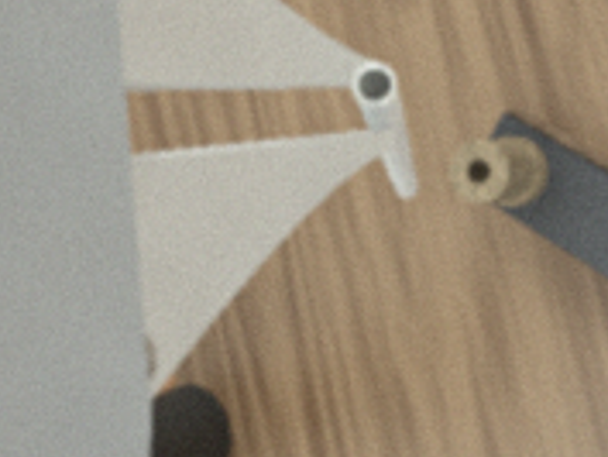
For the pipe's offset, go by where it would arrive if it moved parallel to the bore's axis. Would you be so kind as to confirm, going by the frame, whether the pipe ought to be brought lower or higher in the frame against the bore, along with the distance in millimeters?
Higher, 4 mm

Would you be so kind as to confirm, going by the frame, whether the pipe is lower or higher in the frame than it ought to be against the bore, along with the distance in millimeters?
Lower, 4 mm

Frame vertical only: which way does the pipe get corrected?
Toward the top

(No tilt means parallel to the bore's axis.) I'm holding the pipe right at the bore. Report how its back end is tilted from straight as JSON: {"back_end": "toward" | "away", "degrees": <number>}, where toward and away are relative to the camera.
{"back_end": "toward", "degrees": 27}

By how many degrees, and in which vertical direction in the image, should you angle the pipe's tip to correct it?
7° up

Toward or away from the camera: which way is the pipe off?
Away from the camera

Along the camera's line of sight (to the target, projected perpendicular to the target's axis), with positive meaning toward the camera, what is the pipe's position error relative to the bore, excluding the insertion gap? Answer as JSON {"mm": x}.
{"mm": -14}
